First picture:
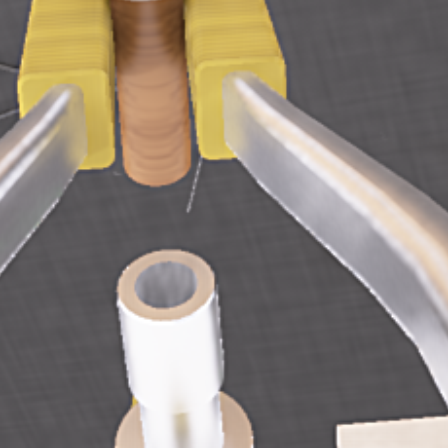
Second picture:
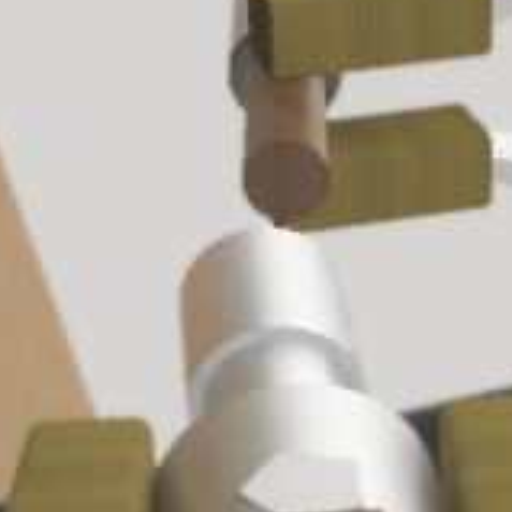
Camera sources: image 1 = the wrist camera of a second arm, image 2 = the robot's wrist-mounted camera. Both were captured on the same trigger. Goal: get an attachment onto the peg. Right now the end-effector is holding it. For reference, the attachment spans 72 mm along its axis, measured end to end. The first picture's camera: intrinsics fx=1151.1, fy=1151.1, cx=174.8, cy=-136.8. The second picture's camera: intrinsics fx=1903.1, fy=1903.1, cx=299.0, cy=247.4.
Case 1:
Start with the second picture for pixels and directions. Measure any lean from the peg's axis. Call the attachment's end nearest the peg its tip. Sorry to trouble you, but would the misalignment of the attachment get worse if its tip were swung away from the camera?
No
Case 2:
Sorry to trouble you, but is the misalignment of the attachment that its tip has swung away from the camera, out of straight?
No
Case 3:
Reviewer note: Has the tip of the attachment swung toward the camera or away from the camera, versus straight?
The tip has swung 1.8° toward the camera.
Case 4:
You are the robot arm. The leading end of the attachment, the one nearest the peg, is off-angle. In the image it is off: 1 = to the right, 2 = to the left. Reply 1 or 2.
2
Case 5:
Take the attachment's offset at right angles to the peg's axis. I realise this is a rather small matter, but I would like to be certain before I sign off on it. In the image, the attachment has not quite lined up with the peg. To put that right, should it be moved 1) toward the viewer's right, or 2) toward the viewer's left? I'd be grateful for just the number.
1
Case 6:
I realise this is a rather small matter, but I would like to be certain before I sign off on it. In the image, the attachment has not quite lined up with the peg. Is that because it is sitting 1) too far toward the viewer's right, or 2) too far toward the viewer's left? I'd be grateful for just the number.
2
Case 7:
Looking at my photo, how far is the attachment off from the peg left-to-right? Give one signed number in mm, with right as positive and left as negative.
-2.4 mm
